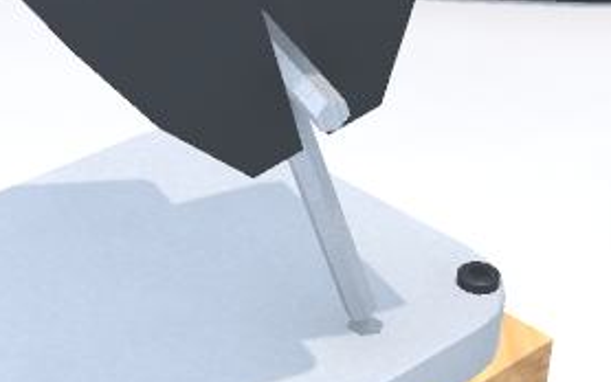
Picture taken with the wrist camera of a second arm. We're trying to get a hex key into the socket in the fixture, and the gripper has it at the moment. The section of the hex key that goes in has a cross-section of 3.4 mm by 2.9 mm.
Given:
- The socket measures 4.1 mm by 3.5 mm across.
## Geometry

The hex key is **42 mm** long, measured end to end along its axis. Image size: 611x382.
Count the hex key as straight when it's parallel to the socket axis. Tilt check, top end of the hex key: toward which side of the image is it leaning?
Left
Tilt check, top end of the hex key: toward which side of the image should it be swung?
Right
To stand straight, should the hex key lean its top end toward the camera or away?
away
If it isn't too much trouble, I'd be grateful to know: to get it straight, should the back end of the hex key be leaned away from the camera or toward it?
Away
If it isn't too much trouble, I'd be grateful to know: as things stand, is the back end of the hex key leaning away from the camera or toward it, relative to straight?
Toward
